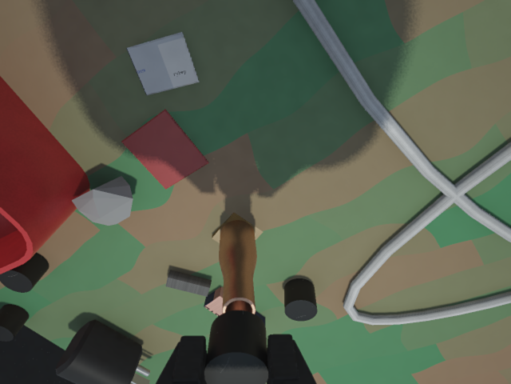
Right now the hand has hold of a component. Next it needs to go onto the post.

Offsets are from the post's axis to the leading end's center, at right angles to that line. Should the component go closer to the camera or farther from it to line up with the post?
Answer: Farther

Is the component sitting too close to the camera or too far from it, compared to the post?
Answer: Too close

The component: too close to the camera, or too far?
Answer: Too close

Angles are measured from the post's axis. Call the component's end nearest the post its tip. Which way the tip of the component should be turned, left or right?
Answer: It should be turned to the left.

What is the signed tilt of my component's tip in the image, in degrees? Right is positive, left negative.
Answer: 3°

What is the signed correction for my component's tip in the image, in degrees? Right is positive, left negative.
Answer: -3°
